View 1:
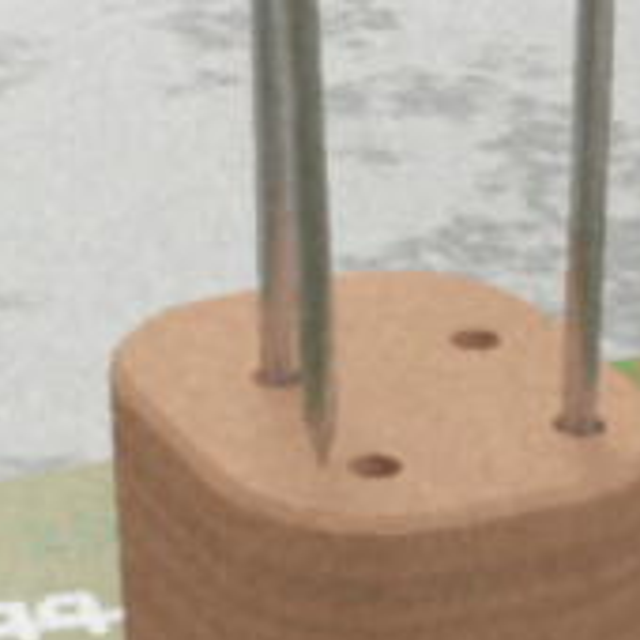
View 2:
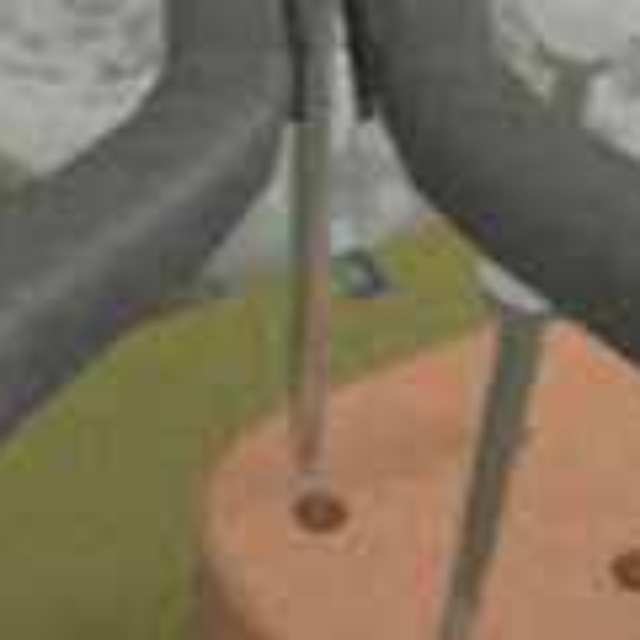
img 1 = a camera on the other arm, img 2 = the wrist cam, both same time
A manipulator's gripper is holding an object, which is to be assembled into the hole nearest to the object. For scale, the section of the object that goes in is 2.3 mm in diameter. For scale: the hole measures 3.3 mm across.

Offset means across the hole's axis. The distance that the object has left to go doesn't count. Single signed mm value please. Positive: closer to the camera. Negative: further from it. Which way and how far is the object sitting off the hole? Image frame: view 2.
-2.9

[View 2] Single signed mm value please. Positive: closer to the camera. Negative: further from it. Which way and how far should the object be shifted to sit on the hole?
2.9

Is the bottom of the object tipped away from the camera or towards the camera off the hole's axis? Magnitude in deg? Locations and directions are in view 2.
Towards, 1°

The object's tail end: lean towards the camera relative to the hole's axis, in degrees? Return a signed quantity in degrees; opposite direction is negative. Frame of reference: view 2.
-1

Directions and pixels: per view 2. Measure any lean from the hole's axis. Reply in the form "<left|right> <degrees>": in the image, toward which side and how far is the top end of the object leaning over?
left 3

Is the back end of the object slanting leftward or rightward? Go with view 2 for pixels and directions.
It slants leftward.
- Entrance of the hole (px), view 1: [374, 466]
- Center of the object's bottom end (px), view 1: [323, 467]
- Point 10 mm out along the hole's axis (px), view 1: [374, 301]
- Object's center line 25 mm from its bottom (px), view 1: [300, 42]
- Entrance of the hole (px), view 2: [319, 512]
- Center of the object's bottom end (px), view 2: [304, 474]
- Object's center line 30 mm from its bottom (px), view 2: [313, 92]
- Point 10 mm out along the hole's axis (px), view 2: [334, 405]
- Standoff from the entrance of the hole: 0.2 mm
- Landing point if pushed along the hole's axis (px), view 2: [304, 476]
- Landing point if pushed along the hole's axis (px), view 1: [323, 470]

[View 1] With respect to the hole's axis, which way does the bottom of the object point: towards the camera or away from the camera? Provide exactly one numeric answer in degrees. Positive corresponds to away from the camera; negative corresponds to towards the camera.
3

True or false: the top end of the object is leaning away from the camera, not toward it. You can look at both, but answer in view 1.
False
